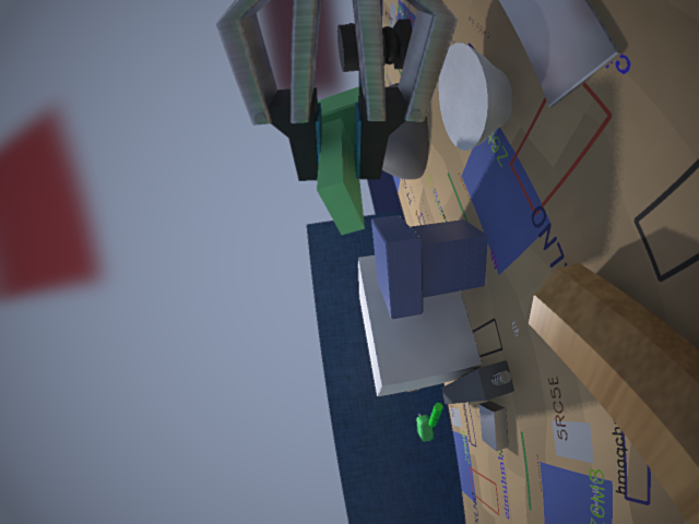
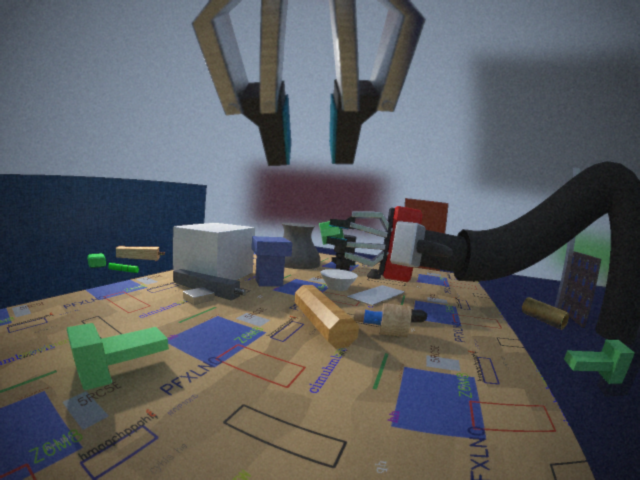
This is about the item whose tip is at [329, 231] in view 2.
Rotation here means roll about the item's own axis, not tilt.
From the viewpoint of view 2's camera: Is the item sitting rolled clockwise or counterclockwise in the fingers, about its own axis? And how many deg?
Counterclockwise, 20.0 degrees

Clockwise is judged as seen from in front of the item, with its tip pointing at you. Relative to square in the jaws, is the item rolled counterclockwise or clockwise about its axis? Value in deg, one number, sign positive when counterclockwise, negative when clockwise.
+20.0
